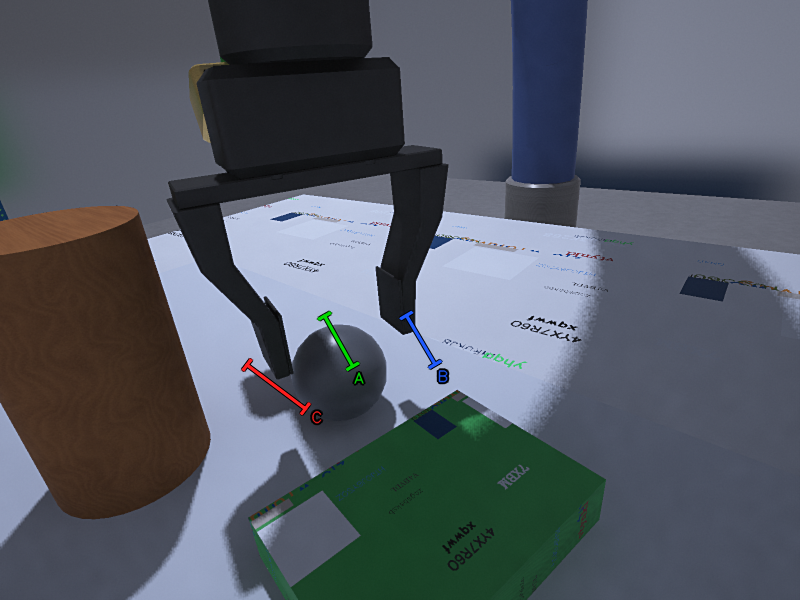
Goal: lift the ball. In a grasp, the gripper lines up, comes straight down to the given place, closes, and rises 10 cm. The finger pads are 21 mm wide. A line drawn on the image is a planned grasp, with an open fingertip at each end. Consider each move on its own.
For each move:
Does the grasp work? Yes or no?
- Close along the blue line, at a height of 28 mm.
No
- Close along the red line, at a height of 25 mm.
No
